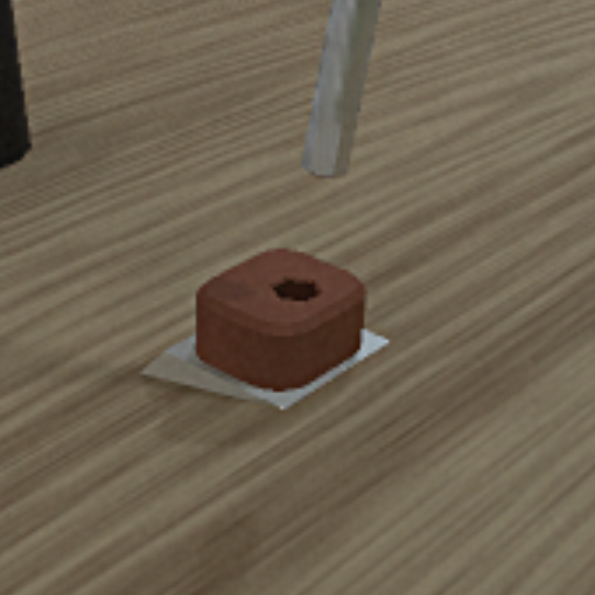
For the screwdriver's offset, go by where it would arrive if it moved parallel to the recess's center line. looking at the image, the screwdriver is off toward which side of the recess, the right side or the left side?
the right side

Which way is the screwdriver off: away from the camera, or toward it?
toward

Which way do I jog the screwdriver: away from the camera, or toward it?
away

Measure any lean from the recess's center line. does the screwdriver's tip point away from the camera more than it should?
no

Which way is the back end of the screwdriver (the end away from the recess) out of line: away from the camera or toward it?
Away from the camera

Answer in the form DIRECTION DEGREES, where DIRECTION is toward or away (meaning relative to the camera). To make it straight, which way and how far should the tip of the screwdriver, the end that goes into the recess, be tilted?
away 5

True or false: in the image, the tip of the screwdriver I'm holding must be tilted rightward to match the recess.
True
